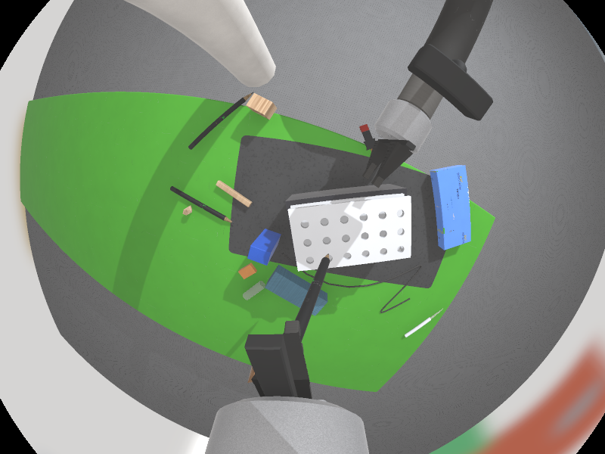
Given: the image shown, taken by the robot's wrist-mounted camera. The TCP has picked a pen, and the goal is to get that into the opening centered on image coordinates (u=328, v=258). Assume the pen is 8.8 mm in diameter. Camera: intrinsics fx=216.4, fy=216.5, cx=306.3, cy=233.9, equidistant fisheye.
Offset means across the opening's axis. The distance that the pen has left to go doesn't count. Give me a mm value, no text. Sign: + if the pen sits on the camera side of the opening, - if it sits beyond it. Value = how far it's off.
15
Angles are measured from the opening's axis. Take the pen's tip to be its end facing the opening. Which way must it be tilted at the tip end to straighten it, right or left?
left
